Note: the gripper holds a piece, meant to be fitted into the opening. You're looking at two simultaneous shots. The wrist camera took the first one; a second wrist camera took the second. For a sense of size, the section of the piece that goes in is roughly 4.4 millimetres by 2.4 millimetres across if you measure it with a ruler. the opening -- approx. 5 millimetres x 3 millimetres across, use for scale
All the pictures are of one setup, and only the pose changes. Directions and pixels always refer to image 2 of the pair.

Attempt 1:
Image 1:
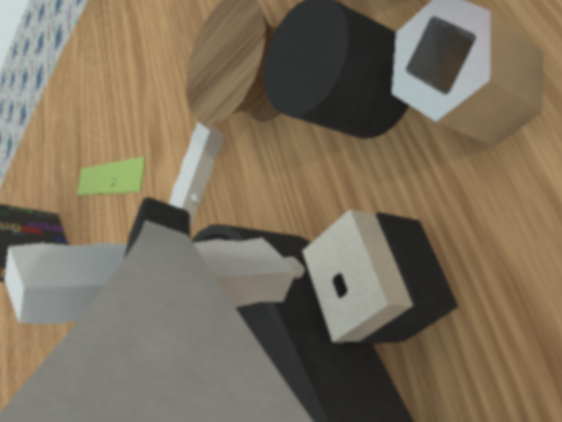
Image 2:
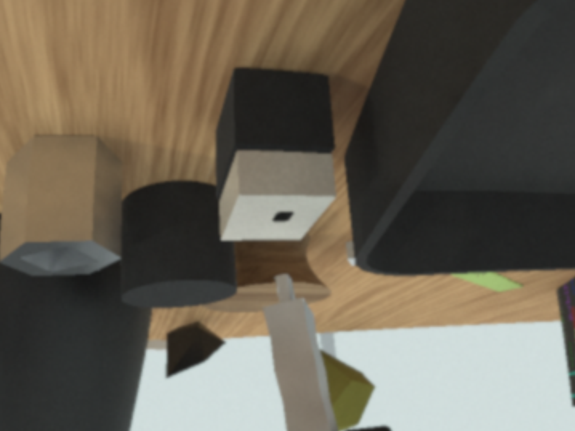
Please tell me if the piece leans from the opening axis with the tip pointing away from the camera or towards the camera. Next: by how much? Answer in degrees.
6 deg away

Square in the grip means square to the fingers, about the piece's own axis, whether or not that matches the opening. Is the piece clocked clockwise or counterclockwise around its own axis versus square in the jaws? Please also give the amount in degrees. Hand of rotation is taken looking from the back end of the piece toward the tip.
0 deg

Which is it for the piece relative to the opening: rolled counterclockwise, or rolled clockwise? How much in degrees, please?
25 deg counterclockwise

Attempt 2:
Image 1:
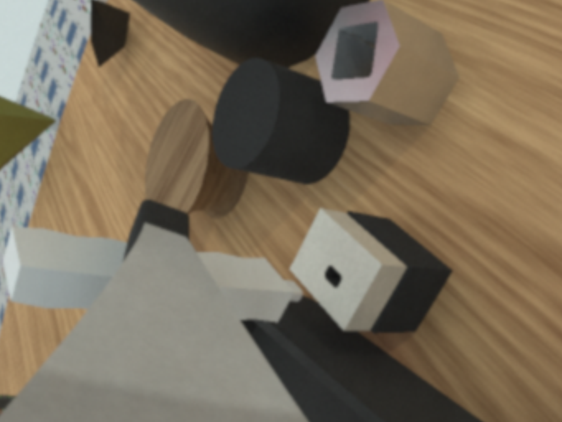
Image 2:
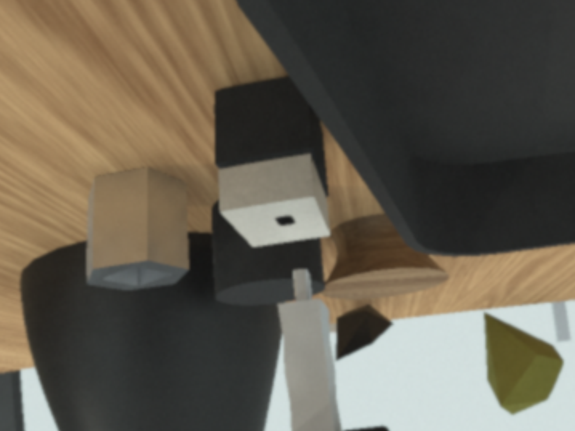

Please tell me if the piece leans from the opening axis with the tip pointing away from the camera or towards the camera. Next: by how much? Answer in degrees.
0 deg

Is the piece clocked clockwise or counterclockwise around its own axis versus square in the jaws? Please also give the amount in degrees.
0 deg

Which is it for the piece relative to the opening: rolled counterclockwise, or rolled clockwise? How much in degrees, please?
0 deg

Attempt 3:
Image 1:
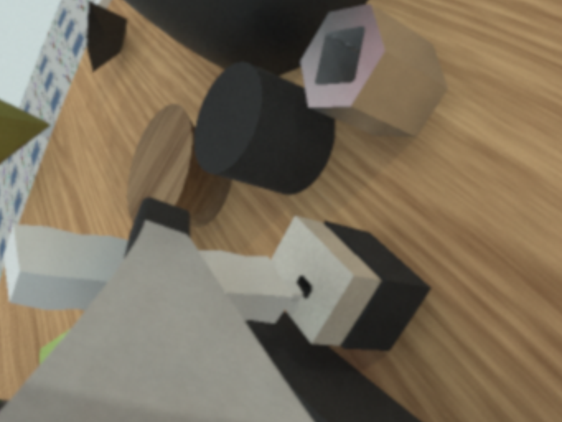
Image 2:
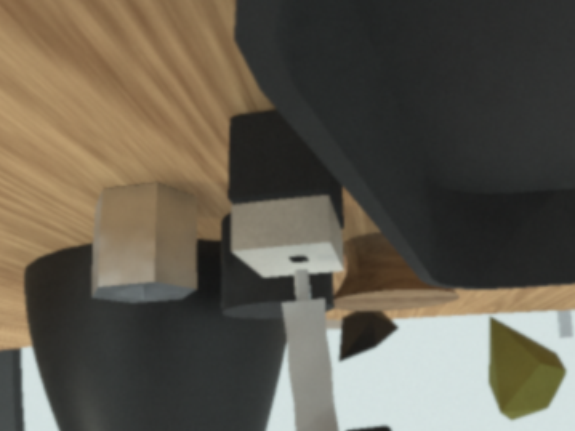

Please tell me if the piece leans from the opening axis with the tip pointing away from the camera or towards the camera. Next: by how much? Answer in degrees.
2 deg away

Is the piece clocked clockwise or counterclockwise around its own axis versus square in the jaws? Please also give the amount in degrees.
8 deg clockwise

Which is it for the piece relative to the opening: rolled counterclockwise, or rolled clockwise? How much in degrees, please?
8 deg clockwise

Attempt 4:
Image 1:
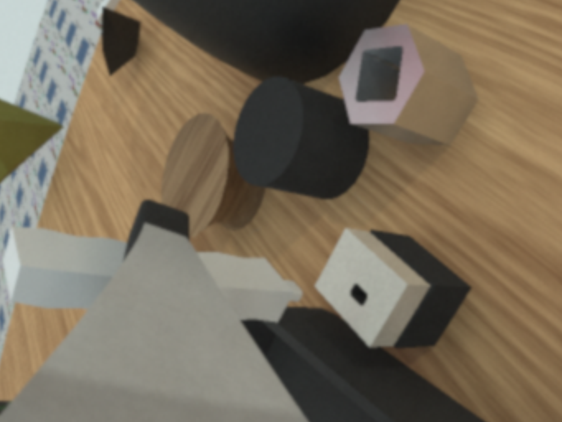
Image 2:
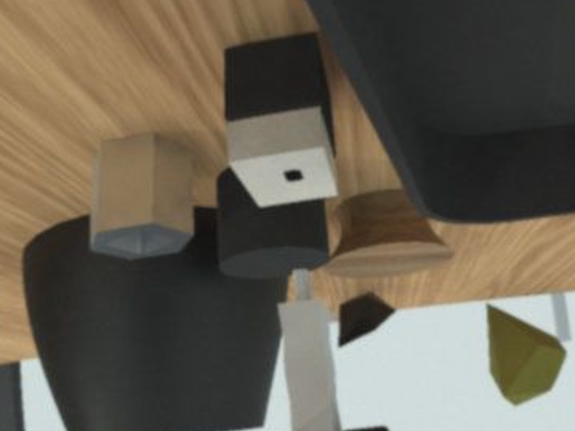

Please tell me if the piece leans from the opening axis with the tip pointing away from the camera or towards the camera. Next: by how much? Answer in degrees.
0 deg

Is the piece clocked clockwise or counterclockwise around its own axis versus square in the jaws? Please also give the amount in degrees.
0 deg

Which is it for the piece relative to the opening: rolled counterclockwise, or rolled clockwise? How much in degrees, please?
0 deg

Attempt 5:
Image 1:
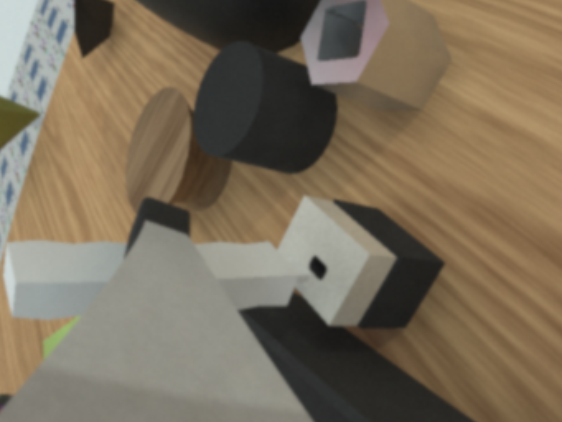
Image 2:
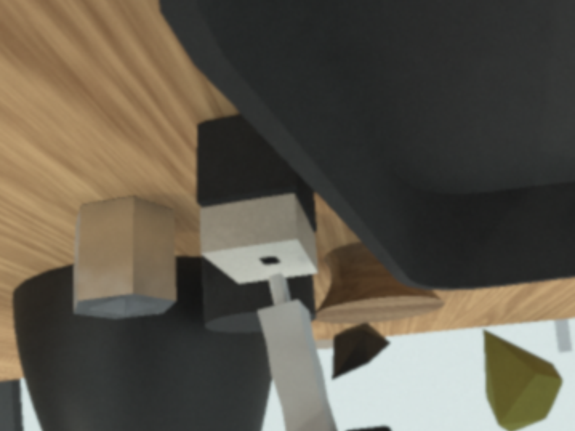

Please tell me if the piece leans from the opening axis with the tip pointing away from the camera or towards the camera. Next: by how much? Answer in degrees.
2 deg away

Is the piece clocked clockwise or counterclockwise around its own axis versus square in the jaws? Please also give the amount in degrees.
0 deg

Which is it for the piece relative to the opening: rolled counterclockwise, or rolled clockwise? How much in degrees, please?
0 deg

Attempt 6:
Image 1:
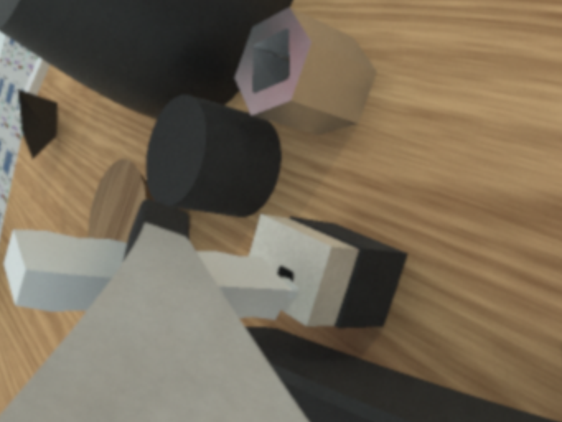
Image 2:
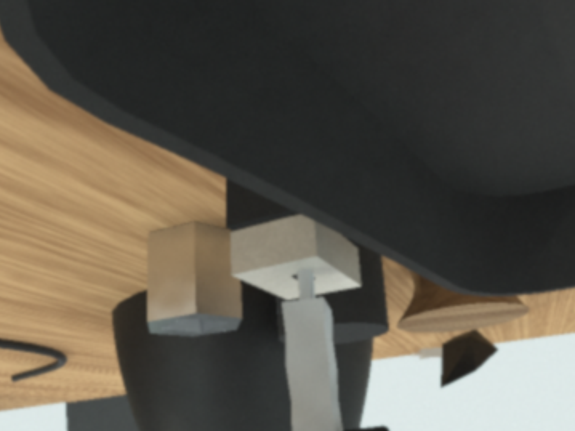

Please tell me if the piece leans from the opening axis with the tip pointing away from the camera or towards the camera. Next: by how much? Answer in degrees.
0 deg

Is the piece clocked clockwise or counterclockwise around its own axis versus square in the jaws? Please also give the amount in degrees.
0 deg

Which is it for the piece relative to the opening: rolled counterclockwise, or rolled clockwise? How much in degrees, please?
15 deg clockwise
